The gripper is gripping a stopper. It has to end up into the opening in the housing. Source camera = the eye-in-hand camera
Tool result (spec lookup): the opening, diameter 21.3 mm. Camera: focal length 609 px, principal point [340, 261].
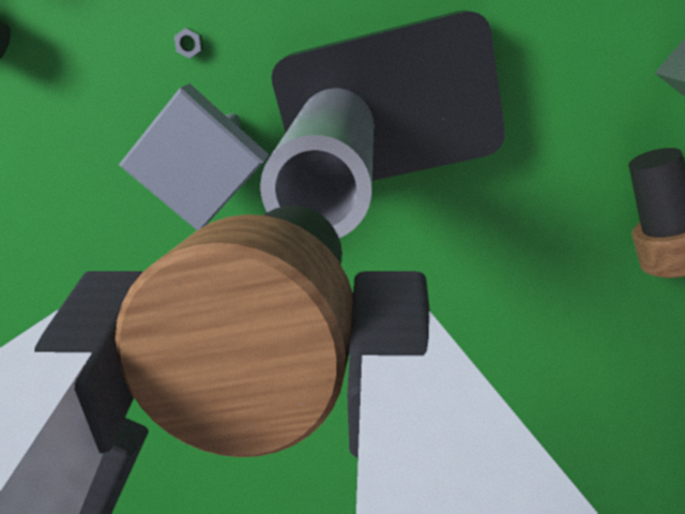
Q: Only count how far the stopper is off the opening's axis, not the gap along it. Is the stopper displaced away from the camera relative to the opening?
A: No

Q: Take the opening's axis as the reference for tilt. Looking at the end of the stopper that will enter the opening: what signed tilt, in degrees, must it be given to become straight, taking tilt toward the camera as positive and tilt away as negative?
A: 5°

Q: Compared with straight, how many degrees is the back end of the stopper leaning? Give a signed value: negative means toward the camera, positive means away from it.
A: -5°

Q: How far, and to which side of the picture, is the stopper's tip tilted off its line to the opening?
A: 5° to the right
